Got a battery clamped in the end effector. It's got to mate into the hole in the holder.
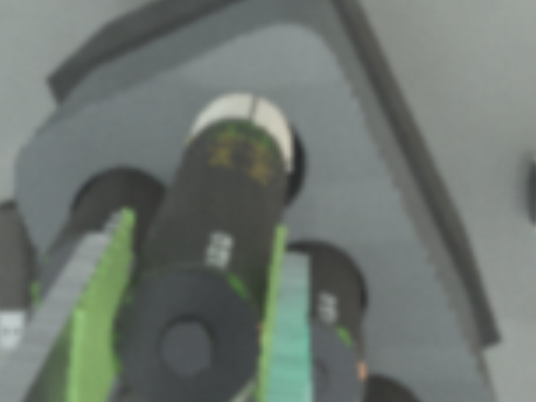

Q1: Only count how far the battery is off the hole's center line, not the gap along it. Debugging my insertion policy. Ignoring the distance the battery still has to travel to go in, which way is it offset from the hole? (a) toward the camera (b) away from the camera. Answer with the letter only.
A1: a

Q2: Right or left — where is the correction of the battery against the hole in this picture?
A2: Right

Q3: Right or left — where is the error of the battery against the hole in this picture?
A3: Left
